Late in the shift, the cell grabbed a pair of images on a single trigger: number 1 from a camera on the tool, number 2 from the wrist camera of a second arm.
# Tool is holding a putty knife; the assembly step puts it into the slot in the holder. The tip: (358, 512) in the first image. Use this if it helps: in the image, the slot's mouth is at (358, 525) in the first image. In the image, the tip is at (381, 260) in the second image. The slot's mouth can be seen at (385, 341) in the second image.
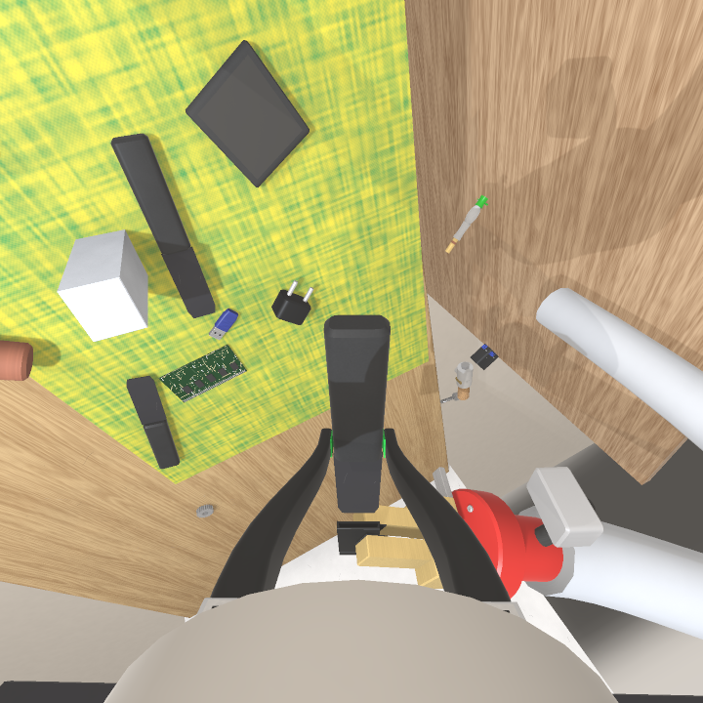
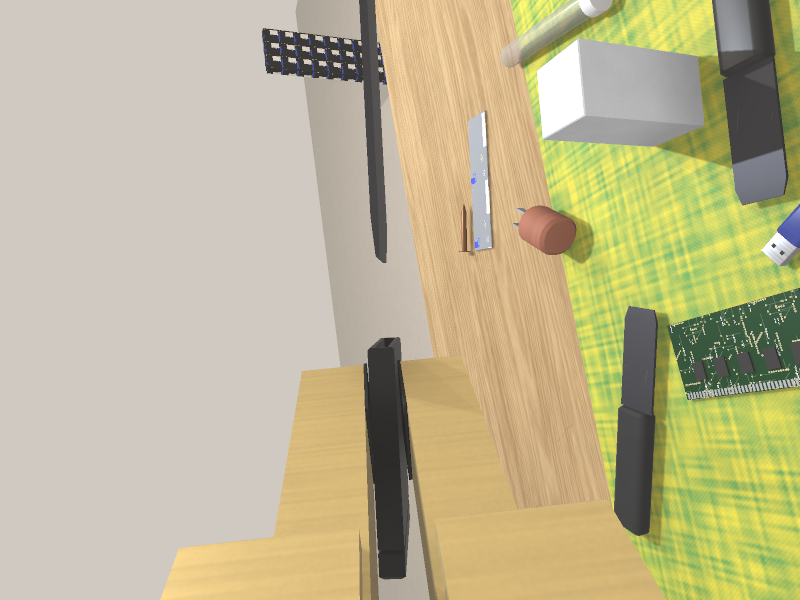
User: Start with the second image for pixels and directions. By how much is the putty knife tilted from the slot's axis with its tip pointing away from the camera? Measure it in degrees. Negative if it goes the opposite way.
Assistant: 0
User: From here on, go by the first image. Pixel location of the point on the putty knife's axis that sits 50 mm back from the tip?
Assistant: (357, 469)
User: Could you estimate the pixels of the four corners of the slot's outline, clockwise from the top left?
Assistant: (338, 522), (377, 523), (378, 527), (338, 527)
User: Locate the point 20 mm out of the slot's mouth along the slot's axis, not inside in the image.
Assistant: (358, 511)
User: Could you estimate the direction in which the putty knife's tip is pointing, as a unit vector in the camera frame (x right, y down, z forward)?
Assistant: [0.02, 0.74, 0.67]
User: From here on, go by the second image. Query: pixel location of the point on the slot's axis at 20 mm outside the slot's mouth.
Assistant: (381, 253)
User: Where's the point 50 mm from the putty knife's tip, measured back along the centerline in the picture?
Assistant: (369, 40)
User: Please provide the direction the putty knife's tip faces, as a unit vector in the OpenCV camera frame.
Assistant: [0.05, 1.00, 0.00]
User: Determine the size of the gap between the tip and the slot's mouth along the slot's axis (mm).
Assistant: 18.6 mm
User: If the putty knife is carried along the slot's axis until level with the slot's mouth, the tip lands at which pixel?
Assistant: (385, 341)
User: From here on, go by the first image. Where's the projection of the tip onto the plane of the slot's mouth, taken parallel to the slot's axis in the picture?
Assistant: (358, 525)
